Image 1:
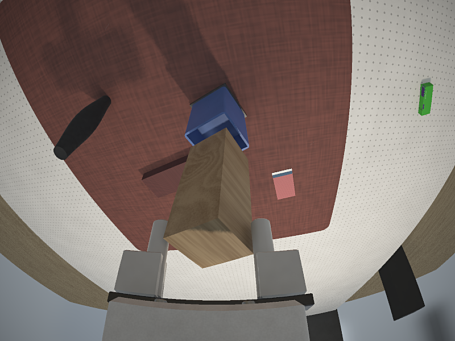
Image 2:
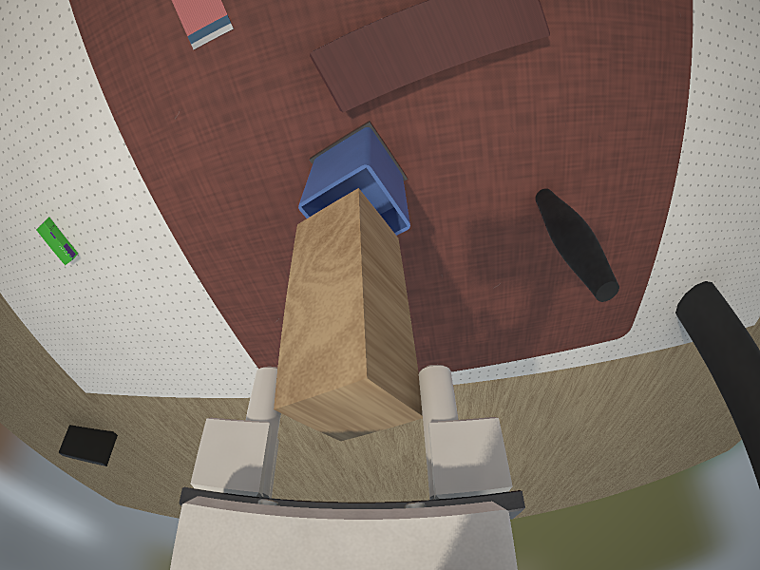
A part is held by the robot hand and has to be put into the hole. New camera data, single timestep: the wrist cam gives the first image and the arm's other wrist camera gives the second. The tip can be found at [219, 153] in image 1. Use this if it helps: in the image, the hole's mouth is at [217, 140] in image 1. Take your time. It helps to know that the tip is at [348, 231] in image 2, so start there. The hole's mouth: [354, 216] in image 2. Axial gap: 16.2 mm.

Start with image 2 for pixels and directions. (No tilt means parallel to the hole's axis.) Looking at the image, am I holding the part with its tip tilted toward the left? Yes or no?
Yes

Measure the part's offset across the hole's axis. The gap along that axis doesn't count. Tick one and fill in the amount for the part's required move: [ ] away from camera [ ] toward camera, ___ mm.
Away from camera, 1.3 mm

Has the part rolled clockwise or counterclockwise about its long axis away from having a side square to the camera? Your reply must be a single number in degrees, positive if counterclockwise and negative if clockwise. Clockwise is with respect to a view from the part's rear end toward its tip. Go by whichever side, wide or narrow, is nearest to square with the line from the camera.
35

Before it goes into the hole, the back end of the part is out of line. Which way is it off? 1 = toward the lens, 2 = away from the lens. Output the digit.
2

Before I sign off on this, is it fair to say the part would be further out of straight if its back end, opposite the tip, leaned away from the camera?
Yes

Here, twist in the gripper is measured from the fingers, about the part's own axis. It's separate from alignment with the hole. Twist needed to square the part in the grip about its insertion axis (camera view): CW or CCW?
CW

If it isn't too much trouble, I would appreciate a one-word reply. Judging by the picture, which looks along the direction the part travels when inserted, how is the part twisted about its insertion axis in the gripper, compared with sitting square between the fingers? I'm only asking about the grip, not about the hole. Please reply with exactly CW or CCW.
CCW
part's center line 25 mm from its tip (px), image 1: [217, 171]
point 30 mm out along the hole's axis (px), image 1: [216, 162]
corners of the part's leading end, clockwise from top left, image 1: [190, 147], [226, 127], [248, 159], [214, 175]
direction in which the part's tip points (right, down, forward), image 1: [0.03, -0.59, 0.81]
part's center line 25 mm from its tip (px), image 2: [348, 267]
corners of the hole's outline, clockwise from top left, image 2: [301, 206], [366, 167], [407, 226], [345, 258]
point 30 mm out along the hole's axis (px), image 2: [352, 251]
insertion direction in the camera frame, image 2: [-0.01, -0.66, 0.75]
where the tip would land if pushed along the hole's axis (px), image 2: [350, 213]
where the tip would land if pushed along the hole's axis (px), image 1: [219, 142]
